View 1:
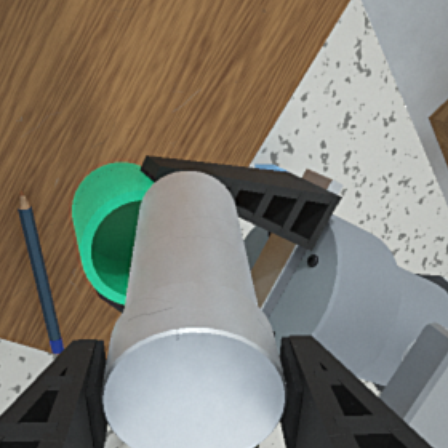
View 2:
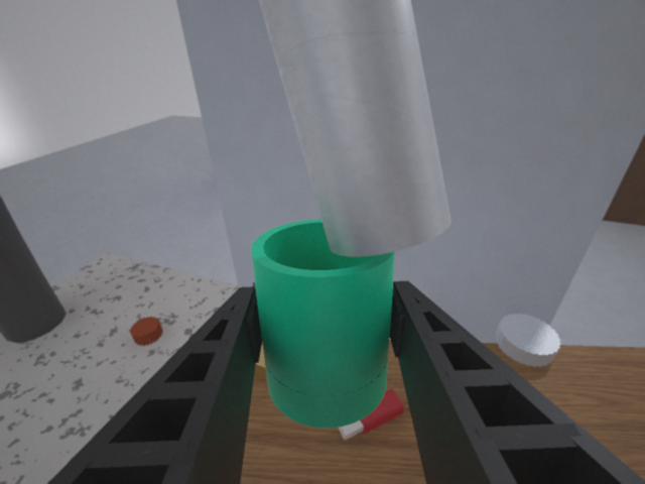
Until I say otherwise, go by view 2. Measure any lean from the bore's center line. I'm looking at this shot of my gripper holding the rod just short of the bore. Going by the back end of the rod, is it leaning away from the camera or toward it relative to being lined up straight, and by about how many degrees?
Away from the camera, 7°

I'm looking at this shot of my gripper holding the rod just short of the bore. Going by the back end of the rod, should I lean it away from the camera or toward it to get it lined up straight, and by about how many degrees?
Toward the camera, 7°

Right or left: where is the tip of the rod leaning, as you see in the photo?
right

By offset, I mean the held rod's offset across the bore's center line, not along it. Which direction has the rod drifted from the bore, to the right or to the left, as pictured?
It has drifted to the right.

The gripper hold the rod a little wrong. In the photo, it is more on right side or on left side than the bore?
Right side

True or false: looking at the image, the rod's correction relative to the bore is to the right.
False

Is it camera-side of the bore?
Yes.

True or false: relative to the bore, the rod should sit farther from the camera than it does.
True
